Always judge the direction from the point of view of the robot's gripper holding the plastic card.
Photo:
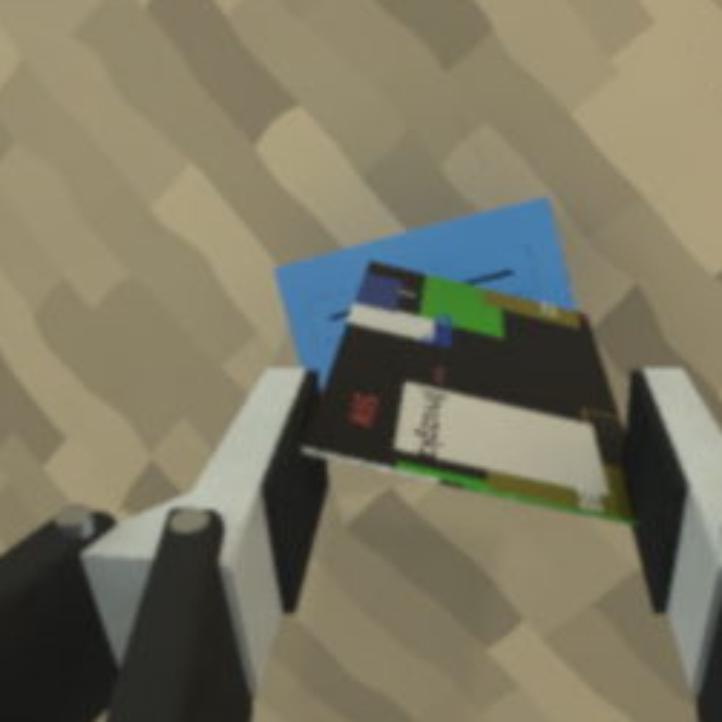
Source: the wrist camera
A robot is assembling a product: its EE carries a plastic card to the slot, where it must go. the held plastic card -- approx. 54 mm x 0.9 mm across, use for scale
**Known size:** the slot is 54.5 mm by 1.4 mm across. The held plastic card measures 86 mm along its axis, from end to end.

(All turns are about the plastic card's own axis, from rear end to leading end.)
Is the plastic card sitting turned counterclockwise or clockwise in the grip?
clockwise
